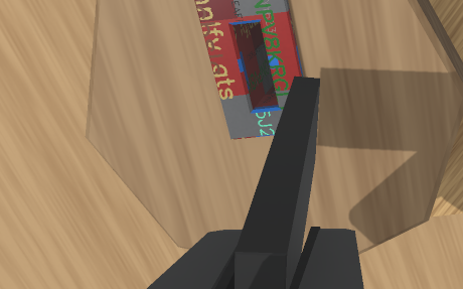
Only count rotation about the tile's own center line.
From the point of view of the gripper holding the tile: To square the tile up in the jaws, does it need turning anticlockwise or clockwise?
anticlockwise

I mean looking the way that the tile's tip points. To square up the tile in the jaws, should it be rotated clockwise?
no

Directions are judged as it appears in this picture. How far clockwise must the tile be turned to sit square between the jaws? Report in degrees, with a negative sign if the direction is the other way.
-7.3

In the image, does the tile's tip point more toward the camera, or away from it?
away

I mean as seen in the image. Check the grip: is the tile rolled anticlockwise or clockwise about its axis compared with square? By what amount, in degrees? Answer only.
7.3° clockwise
